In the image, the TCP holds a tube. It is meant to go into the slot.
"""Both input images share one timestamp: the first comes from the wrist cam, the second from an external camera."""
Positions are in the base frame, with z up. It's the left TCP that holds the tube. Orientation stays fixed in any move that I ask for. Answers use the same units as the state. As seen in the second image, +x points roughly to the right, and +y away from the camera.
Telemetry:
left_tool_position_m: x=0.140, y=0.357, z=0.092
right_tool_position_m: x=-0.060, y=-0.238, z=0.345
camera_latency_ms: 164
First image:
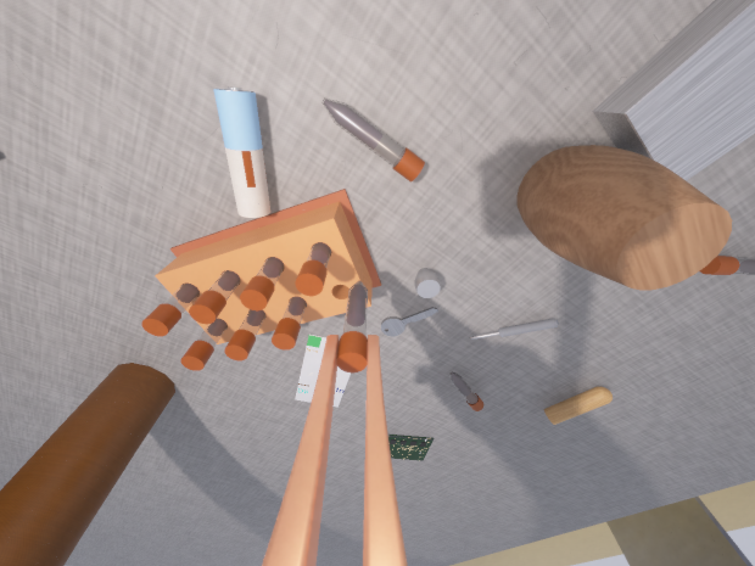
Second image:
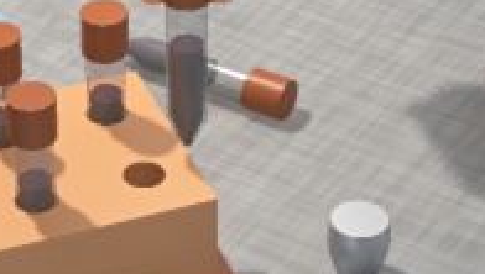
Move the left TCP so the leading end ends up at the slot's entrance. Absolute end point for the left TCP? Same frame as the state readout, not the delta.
x=0.126, y=0.347, z=0.089
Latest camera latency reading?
164 ms
